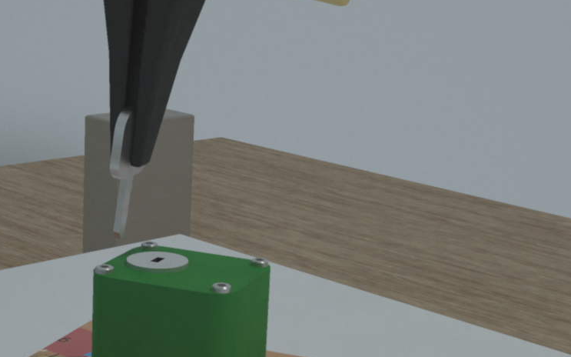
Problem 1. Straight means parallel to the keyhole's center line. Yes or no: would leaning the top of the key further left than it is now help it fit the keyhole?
yes
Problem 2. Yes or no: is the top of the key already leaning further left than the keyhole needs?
no
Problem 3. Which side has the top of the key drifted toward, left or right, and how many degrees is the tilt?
Right, 6°
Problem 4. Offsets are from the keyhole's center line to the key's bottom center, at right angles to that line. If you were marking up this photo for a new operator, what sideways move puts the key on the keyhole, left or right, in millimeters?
Right, 15.0 mm
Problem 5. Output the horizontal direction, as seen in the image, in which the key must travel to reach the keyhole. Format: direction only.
right
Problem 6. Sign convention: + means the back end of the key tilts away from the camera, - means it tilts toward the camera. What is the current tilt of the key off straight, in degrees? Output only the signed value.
-4
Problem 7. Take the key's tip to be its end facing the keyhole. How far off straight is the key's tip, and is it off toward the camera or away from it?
4°, away from the camera
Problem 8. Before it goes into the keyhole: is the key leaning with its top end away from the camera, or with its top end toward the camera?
toward
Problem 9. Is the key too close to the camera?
No.
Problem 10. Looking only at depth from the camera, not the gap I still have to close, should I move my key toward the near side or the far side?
Toward the near side.
